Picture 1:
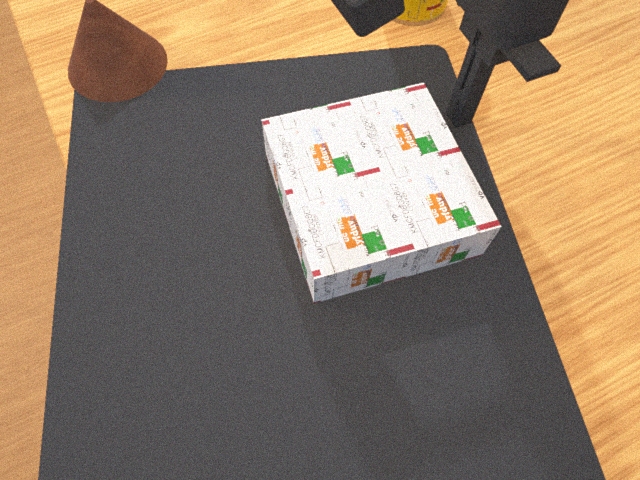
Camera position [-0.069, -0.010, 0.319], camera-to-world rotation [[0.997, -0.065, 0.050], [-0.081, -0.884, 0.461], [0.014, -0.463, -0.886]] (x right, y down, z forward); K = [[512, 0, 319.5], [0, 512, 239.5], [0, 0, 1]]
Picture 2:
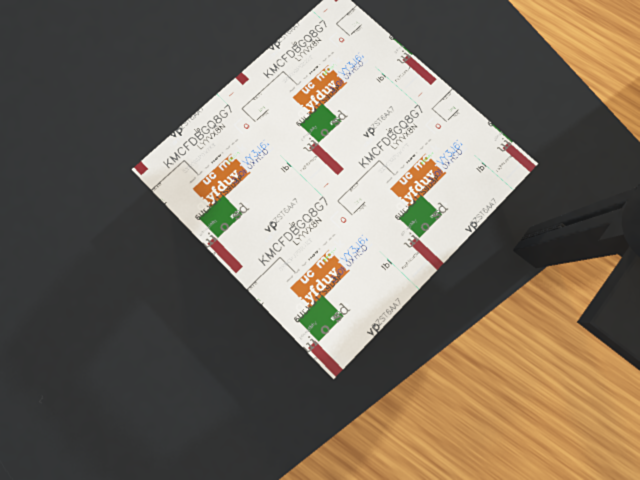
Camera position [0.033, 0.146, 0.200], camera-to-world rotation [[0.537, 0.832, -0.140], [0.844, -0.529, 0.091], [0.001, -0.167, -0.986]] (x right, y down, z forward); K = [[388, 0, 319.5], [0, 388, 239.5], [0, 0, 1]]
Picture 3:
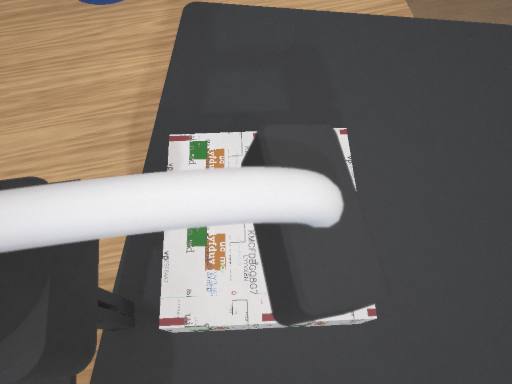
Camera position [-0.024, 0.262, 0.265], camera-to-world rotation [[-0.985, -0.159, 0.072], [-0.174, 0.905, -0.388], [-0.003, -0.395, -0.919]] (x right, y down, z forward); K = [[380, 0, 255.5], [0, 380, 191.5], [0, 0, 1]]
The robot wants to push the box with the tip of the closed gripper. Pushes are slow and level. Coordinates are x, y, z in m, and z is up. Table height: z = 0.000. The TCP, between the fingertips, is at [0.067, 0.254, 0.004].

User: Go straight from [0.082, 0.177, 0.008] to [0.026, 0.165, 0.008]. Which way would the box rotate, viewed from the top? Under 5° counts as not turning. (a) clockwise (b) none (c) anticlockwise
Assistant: a
